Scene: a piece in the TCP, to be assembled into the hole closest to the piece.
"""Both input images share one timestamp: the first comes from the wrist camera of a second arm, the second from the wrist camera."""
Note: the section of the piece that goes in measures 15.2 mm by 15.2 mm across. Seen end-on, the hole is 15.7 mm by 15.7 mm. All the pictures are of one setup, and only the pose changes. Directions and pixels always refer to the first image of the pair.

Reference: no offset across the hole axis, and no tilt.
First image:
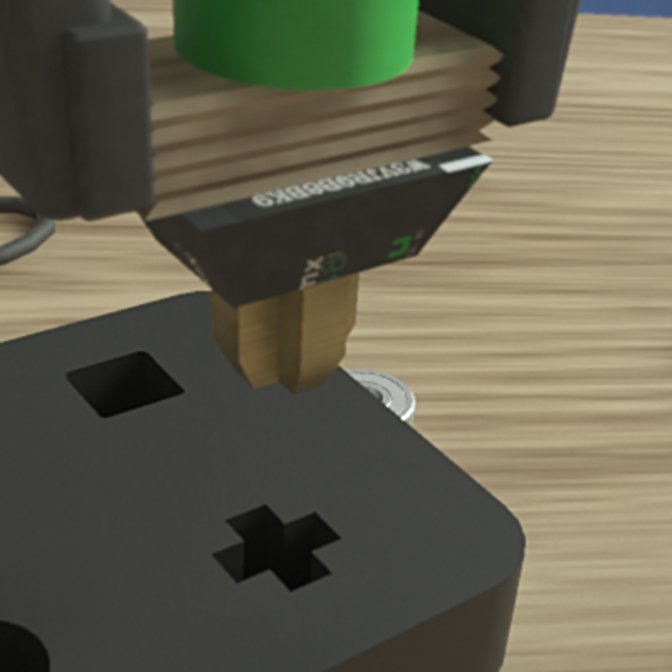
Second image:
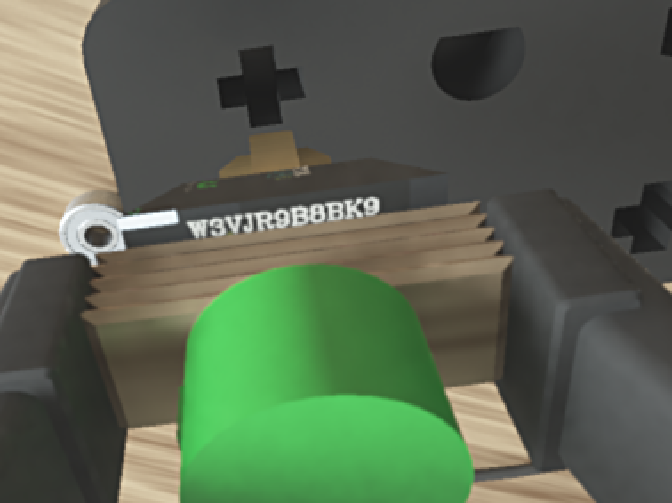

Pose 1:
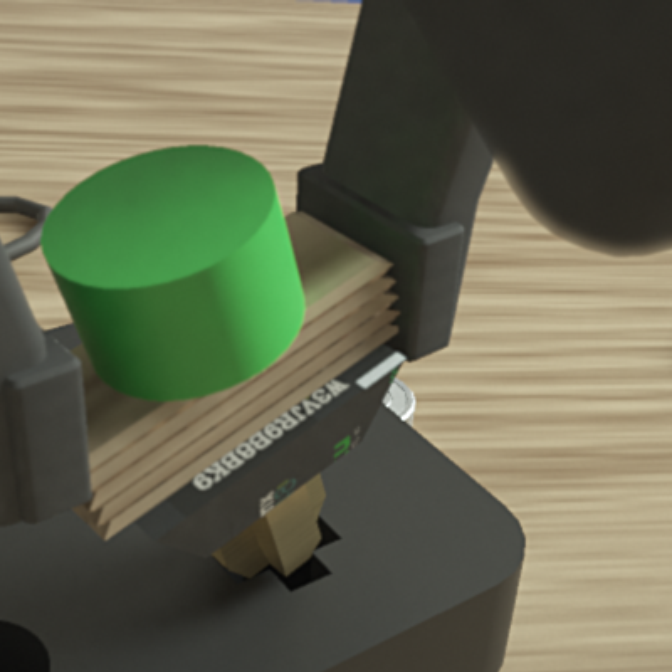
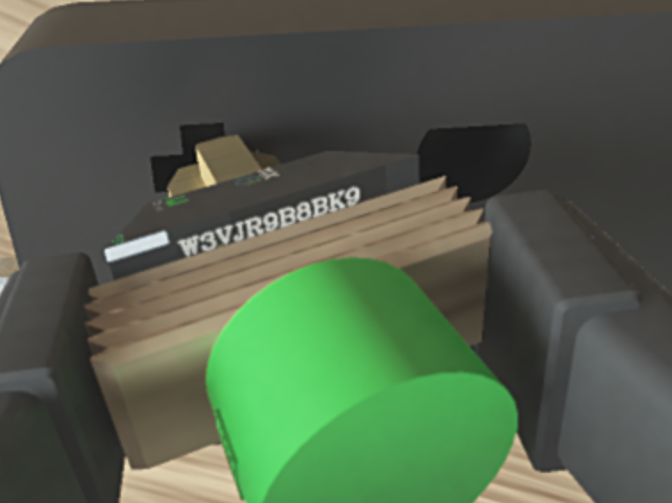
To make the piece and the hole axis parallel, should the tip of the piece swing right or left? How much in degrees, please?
13° left

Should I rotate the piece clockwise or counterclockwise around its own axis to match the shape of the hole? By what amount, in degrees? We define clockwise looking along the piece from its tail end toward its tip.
5° clockwise

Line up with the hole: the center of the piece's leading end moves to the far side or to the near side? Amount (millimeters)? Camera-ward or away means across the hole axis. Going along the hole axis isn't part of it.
1.6 mm to the far side

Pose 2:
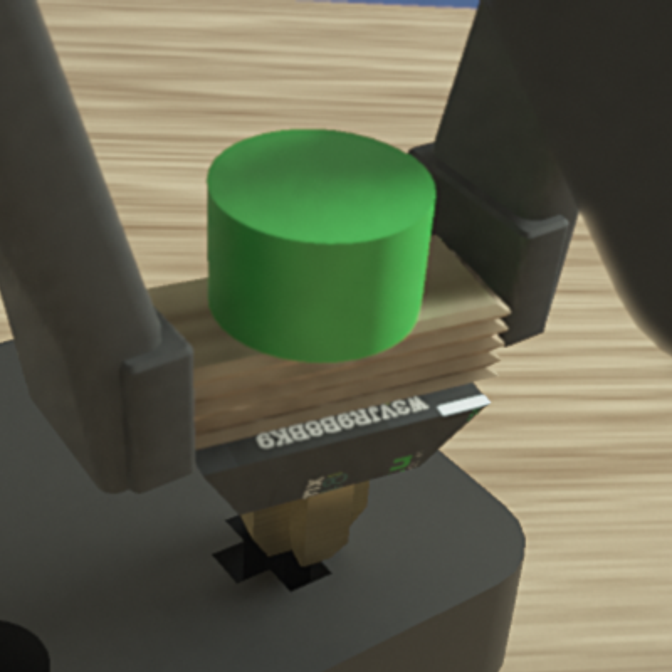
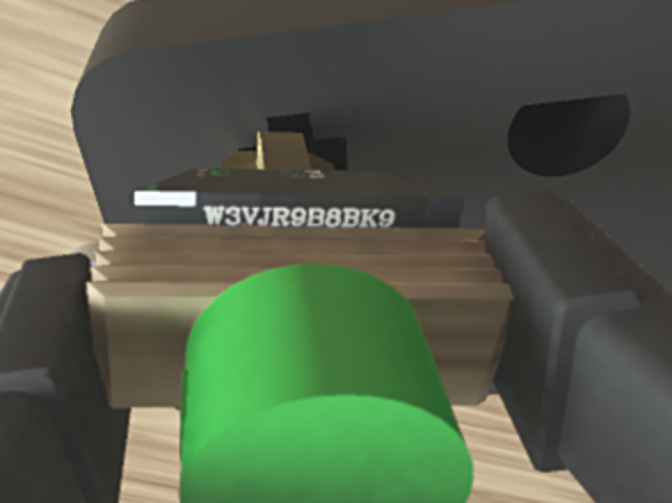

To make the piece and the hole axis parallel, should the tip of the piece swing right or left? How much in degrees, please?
0°

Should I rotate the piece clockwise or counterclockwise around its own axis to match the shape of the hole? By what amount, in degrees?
10° counterclockwise

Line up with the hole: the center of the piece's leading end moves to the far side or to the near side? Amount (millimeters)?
1.1 mm to the near side
